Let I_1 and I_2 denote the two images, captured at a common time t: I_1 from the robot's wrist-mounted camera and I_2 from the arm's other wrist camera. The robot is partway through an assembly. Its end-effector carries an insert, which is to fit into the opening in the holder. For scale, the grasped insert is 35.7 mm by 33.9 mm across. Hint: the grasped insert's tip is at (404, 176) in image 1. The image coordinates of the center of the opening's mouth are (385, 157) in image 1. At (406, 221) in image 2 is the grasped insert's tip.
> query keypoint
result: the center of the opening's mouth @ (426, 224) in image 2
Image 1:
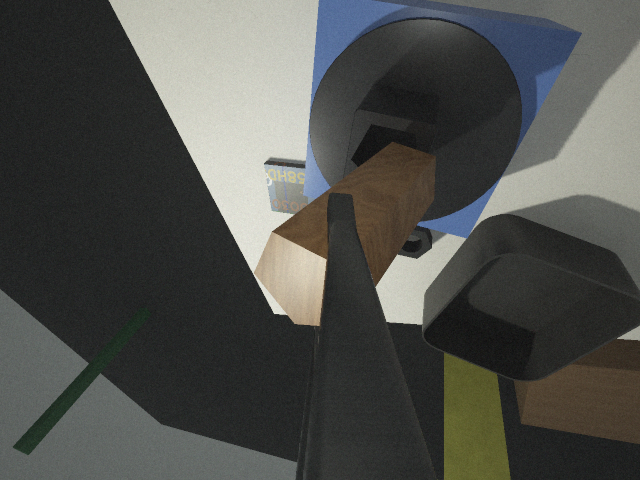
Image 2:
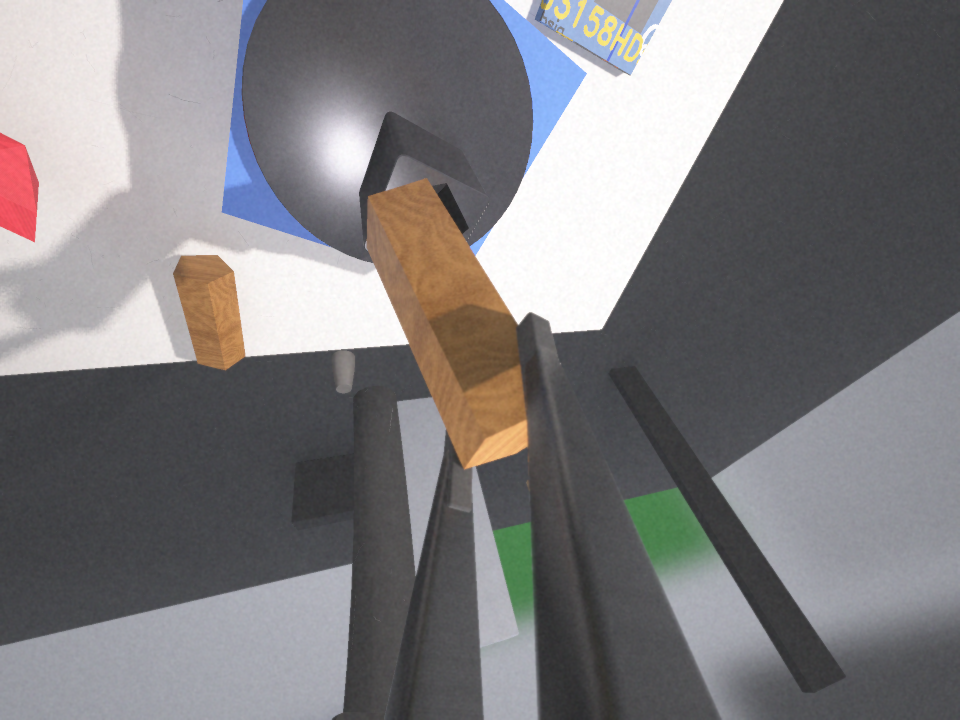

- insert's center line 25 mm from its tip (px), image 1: (386, 195)
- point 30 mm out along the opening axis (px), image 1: (376, 184)
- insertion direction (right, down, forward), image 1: [0.29, -0.62, 0.73]
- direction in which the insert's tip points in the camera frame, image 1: [0.52, -0.49, 0.70]
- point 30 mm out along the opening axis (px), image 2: (438, 264)
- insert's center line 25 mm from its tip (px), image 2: (429, 265)
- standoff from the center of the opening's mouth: 11.3 mm
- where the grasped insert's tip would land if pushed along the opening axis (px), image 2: (402, 207)
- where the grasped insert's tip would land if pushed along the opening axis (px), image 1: (406, 167)
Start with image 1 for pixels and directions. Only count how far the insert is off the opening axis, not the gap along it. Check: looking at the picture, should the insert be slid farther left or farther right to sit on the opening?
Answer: Farther left
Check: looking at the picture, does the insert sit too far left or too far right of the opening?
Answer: Too far right
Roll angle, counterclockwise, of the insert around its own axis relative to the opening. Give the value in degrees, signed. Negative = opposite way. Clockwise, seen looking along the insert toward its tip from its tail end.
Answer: 0.0
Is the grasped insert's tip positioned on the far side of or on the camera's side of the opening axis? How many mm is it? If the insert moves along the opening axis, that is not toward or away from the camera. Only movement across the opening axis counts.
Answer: 3.1 mm to the far side
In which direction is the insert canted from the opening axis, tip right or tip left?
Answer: right
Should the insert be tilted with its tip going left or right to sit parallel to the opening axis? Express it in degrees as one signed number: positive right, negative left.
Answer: -14.7
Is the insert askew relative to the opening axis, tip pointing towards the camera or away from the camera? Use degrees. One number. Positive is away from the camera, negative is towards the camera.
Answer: 3.4
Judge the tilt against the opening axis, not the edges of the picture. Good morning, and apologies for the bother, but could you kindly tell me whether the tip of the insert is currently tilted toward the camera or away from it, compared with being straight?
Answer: Away
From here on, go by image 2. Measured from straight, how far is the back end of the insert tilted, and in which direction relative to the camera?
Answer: 11.6°, away from the camera
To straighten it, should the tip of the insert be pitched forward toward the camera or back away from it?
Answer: The tip should be pitched back away from the camera.
